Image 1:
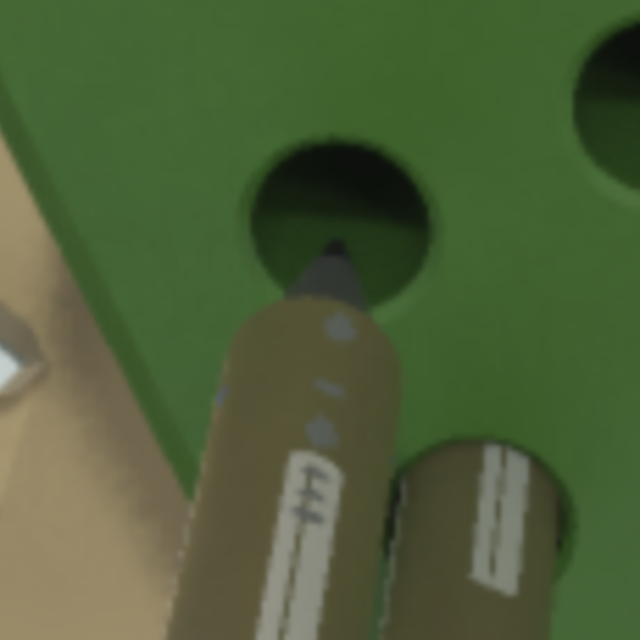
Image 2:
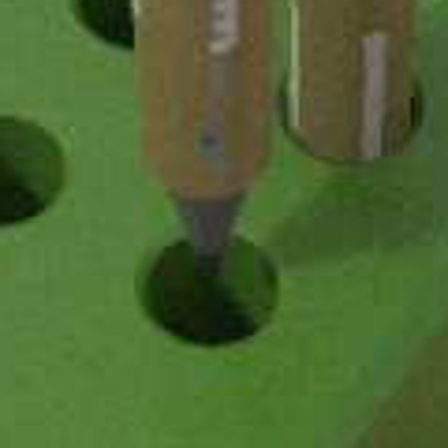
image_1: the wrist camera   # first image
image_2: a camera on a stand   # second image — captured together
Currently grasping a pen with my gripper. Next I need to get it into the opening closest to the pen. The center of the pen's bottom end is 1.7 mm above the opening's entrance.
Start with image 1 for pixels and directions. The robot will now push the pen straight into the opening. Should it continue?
Yes. It's lined up and straight, so slide it straight in.
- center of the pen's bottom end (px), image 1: (337, 247)
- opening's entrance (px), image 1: (339, 233)
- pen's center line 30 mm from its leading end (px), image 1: (278, 572)
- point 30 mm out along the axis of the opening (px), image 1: (278, 550)
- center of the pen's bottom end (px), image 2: (209, 268)
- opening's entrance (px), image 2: (212, 283)
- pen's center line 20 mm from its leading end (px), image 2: (205, 73)
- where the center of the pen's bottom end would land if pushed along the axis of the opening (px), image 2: (210, 284)
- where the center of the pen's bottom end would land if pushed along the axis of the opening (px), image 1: (340, 231)
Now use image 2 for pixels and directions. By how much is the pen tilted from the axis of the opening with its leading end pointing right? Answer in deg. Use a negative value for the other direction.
0
